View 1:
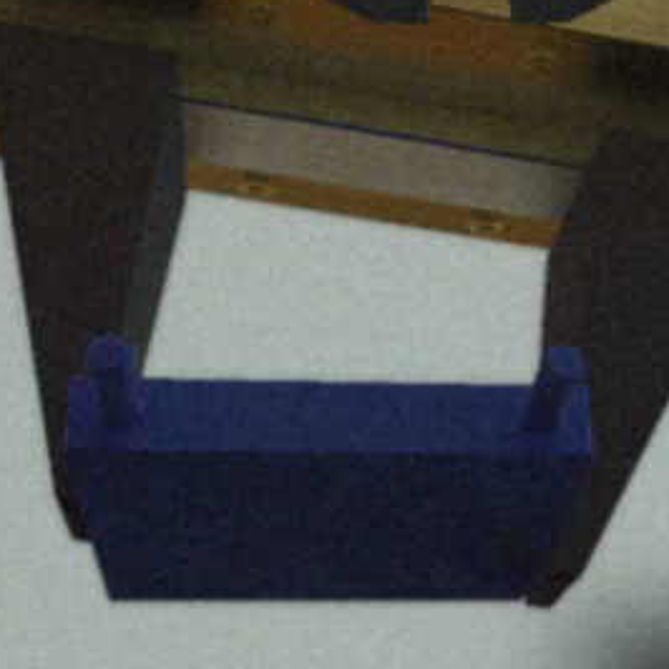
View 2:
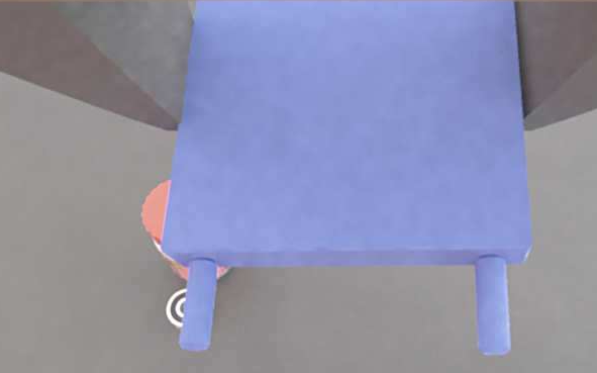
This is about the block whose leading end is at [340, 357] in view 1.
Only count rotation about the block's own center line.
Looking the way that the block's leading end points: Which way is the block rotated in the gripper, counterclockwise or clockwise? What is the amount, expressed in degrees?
Clockwise, 7.9°
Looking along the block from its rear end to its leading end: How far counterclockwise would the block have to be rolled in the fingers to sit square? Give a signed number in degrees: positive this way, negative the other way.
+7.9
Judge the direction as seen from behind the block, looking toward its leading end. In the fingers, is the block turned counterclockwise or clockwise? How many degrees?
Clockwise, 7.9°
